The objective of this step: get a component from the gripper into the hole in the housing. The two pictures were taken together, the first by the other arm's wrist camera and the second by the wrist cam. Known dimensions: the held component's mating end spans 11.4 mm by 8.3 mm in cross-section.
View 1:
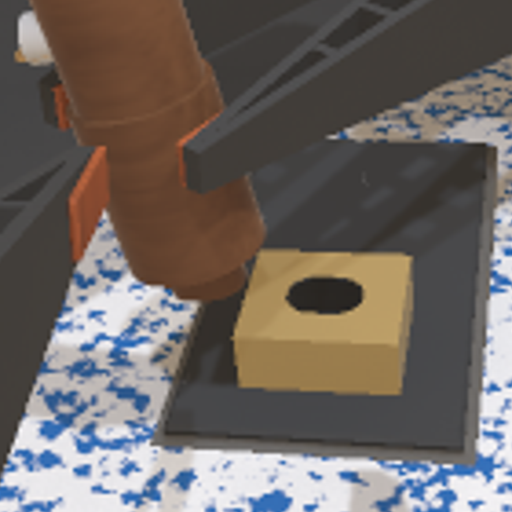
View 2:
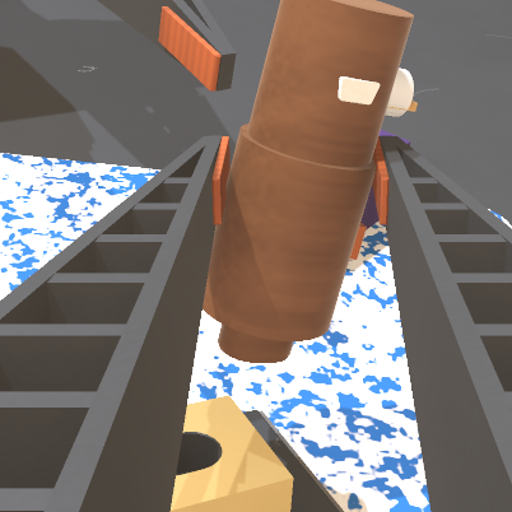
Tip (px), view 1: x=210, y=284
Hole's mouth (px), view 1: x=325, y=294
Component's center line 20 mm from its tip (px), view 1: x=168, y=168
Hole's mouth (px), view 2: x=179, y=453
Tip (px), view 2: x=253, y=349
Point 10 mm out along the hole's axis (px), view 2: x=182, y=390
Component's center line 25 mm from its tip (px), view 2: x=296, y=194
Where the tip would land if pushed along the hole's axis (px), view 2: x=249, y=397
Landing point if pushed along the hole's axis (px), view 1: x=217, y=328
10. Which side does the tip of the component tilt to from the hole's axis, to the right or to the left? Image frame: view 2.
Left
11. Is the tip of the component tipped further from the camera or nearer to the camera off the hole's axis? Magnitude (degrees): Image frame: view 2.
3.1° nearer
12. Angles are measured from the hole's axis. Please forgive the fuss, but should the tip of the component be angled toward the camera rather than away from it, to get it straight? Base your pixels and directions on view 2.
No
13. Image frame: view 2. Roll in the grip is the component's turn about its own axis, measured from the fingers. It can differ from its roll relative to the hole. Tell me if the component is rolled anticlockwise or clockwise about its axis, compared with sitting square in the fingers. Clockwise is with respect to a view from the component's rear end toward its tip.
Anticlockwise
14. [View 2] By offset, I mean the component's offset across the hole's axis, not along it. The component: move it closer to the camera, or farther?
Closer
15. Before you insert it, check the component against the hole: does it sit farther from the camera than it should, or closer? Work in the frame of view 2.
Farther
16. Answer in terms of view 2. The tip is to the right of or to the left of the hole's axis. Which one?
Right
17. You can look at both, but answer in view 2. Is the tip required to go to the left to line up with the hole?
Yes
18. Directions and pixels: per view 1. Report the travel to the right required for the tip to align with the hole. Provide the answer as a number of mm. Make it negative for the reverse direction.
17
